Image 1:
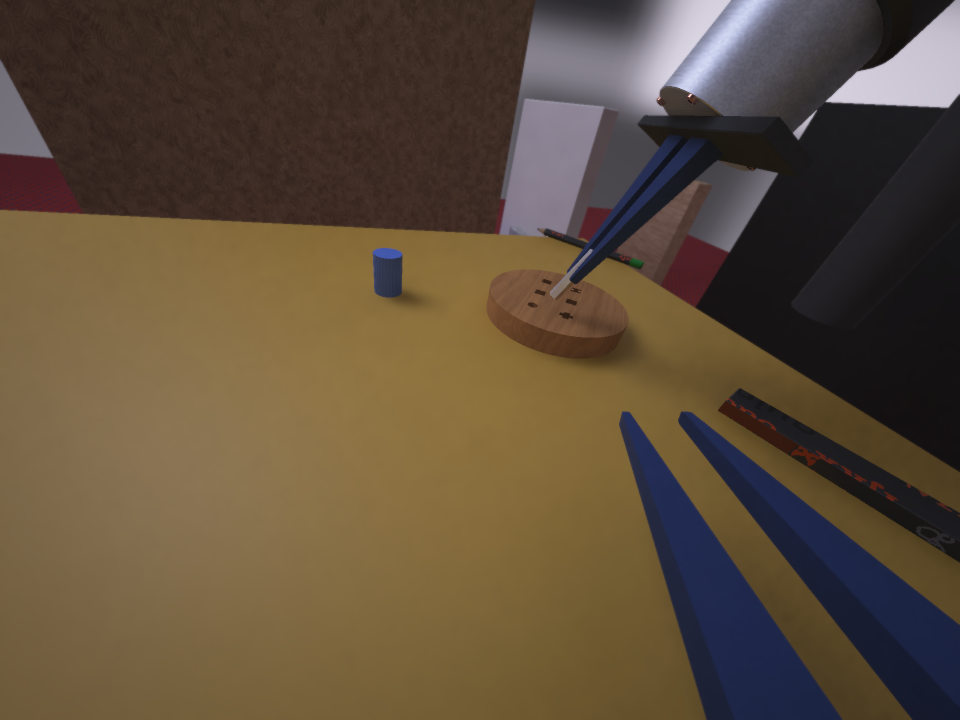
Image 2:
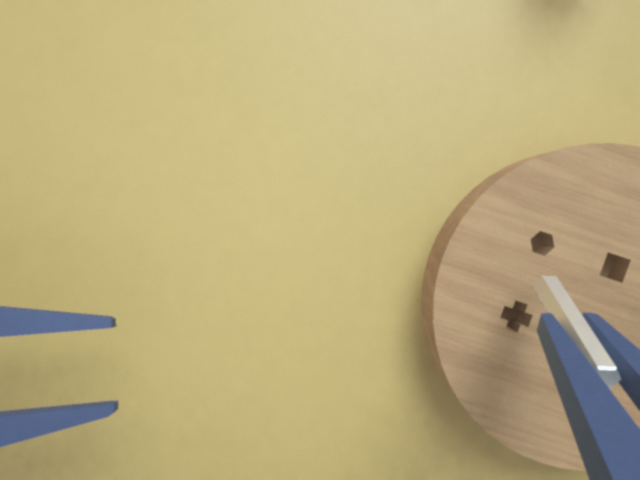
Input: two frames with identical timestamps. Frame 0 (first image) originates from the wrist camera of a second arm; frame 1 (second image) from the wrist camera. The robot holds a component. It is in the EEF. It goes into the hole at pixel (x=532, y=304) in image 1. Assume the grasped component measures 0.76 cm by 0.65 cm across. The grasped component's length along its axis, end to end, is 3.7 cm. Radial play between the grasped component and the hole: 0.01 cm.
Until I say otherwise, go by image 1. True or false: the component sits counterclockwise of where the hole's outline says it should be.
True.
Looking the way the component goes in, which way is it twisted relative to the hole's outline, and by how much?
Counterclockwise, 18°
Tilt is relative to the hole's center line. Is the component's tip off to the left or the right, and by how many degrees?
The left, 25°
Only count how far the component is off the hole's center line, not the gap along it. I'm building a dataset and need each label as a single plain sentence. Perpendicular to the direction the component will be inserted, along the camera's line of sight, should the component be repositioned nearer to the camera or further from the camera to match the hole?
It should be repositioned further from the camera.
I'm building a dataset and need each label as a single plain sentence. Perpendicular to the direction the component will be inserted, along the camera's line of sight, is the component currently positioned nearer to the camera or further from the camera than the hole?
It is positioned nearer to the camera.
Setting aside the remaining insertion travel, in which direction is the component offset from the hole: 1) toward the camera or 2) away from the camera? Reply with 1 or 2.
1
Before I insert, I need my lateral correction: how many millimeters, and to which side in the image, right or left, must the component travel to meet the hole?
11.6 mm, left
